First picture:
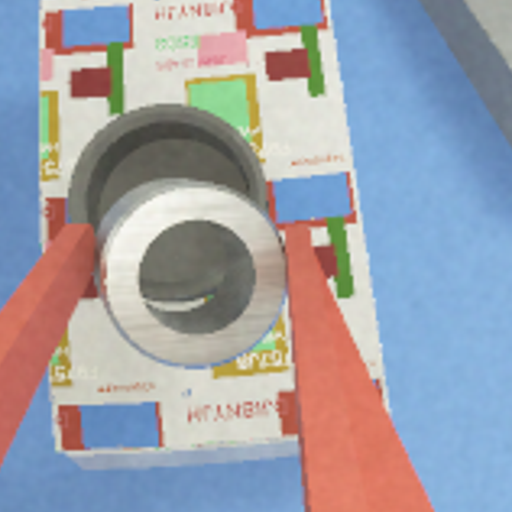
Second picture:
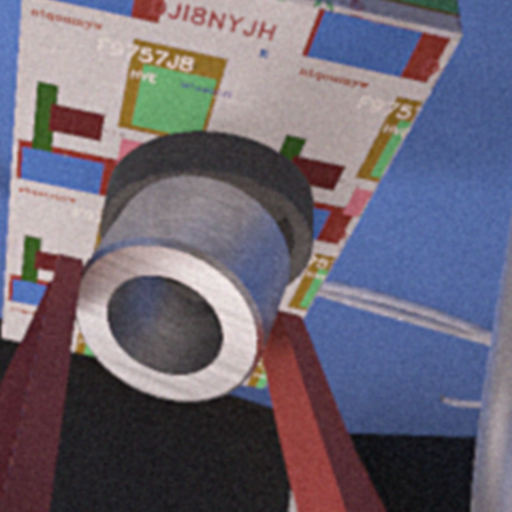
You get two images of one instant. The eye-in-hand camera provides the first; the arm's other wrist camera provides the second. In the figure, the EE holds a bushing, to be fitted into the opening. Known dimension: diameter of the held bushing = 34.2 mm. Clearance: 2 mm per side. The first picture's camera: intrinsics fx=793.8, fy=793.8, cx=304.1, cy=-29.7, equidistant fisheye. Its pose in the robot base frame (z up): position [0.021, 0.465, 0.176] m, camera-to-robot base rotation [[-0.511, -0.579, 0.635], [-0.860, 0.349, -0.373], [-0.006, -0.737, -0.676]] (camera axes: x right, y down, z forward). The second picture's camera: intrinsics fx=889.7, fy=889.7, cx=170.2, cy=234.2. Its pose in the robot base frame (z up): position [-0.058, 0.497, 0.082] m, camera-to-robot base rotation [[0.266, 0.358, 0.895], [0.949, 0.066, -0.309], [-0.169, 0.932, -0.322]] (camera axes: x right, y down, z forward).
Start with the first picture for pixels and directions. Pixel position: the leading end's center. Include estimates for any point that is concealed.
(176, 261)

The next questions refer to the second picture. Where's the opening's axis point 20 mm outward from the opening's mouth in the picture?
(195, 322)

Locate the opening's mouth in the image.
(204, 244)

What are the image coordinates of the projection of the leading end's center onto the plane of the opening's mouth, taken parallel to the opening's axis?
(208, 192)

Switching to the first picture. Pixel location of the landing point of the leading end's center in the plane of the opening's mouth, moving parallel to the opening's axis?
(184, 270)

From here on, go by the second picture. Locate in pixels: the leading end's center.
(201, 256)

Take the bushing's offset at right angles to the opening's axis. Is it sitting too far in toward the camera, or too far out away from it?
Too far in toward the camera

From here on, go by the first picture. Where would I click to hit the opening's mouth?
(166, 198)

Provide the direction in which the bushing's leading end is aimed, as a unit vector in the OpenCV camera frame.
[-0.32, 0.22, 0.92]

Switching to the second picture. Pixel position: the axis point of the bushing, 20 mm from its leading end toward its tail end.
(168, 317)

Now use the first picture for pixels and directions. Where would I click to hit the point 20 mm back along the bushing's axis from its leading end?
(195, 275)

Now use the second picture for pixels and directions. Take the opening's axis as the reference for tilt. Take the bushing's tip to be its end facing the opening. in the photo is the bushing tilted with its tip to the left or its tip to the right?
right

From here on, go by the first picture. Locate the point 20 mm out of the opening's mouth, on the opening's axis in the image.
(153, 179)

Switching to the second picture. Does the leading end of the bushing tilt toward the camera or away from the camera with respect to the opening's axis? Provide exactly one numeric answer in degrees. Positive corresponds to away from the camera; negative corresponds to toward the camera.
18

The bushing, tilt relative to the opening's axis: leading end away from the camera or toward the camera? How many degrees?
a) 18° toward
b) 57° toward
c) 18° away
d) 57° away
c

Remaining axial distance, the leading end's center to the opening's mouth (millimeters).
16.2 mm

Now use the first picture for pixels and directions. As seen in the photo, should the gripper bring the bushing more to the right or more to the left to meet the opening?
It should bring it more to the left.

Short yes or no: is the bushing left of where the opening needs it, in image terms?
No
